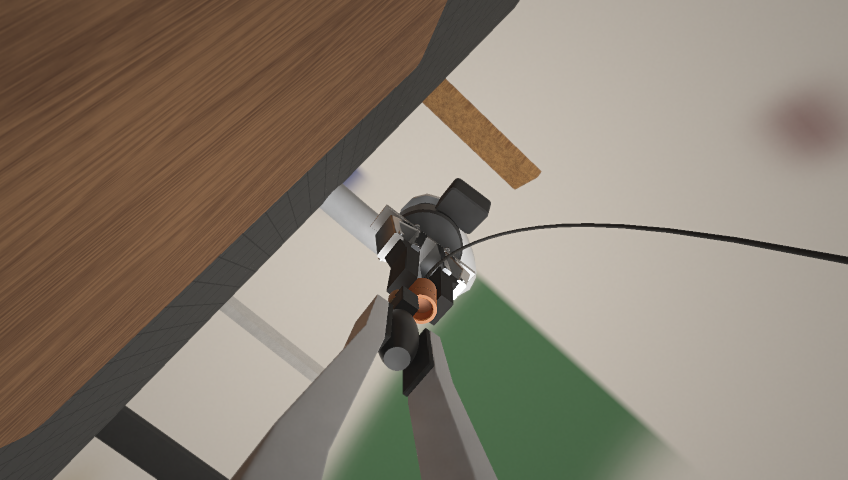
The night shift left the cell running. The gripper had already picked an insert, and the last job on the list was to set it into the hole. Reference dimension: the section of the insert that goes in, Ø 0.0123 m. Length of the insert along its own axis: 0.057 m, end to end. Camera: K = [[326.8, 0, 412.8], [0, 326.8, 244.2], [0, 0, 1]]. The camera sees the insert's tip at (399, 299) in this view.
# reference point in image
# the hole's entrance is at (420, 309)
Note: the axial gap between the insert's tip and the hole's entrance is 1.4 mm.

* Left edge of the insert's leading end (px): (388, 298)
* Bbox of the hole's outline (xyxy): [408, 298, 432, 320]
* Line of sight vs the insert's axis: 23°
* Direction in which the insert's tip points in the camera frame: [-0.03, -0.24, 0.97]
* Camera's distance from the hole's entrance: 18.6 cm
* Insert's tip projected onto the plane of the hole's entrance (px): (399, 298)
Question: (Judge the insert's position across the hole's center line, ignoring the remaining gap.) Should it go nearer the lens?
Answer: No
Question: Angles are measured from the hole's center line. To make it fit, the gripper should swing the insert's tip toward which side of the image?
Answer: Right
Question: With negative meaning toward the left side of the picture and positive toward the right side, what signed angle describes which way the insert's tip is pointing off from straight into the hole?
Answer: -4°
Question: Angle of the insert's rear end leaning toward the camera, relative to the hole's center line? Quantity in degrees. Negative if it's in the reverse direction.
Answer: +4
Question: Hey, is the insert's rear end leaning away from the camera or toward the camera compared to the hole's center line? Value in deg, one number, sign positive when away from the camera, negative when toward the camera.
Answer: -4
